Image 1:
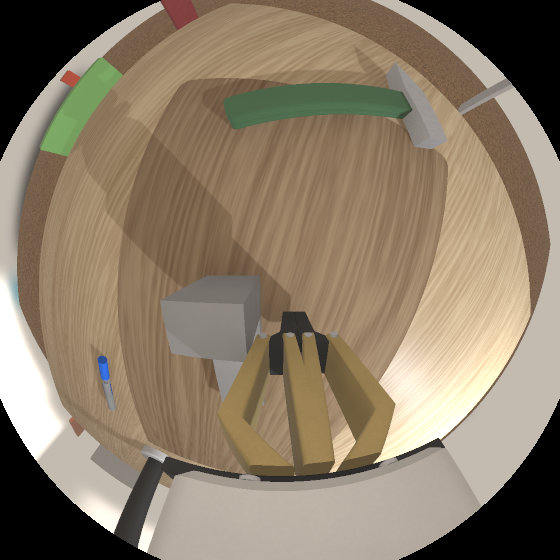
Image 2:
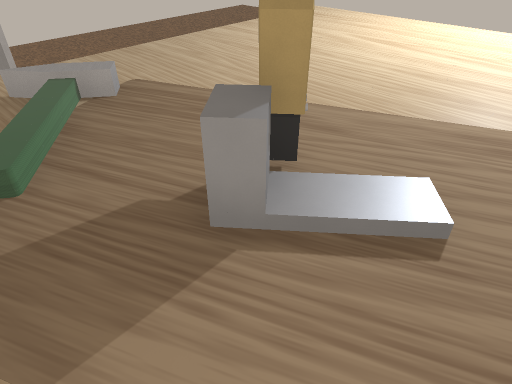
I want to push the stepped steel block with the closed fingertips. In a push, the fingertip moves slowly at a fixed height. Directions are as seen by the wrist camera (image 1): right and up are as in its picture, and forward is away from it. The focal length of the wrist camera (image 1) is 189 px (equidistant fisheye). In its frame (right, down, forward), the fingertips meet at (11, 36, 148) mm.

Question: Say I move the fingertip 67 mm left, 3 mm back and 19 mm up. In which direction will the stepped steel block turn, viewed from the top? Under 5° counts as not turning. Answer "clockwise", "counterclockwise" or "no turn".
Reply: counterclockwise
